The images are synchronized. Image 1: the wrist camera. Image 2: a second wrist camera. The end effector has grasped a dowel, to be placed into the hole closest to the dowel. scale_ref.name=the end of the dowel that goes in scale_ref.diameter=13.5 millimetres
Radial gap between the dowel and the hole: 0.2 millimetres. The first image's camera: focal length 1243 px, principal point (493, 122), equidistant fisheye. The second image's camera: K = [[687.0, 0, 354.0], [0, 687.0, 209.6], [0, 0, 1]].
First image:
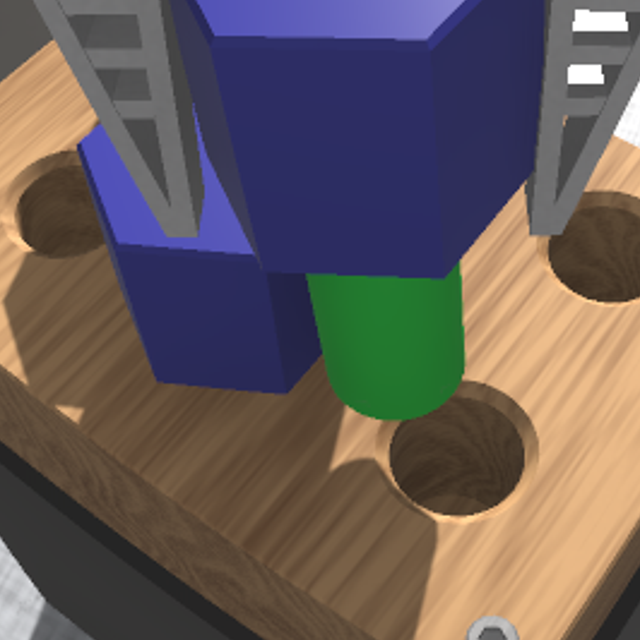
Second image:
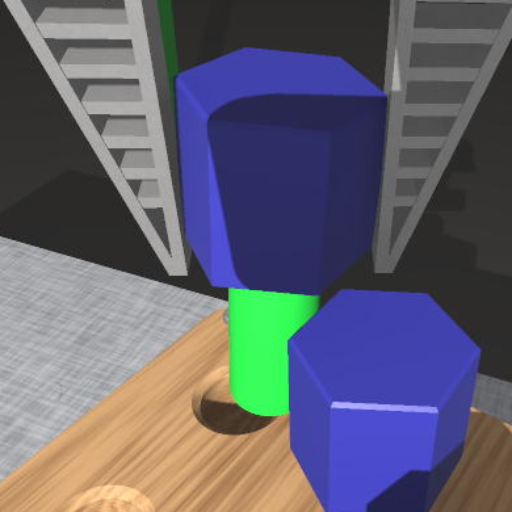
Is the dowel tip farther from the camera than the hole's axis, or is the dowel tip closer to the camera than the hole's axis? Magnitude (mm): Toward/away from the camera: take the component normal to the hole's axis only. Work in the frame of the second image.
6 mm closer

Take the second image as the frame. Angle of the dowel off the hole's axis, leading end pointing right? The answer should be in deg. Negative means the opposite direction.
-3

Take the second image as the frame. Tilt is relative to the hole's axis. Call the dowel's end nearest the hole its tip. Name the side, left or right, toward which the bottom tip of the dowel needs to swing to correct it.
right

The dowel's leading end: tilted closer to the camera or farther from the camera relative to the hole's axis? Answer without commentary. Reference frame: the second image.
Farther

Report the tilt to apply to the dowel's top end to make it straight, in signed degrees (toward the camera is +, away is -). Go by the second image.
-2°
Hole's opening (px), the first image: (457, 449)
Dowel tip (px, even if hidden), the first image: (396, 365)
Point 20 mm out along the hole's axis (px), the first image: (463, 344)
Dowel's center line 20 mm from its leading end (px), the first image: (380, 239)
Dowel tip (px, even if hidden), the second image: (271, 386)
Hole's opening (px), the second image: (239, 397)
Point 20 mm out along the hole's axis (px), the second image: (232, 309)
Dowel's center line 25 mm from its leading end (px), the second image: (275, 266)
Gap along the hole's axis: 8 mm
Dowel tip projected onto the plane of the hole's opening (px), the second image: (272, 419)
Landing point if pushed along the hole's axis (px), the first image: (397, 405)

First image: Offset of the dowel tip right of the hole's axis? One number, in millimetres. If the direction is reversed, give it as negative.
-6

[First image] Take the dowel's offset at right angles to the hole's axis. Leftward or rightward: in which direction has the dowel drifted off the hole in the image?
Leftward

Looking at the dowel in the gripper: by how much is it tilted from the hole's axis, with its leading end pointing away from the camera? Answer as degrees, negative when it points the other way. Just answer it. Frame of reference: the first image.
-1
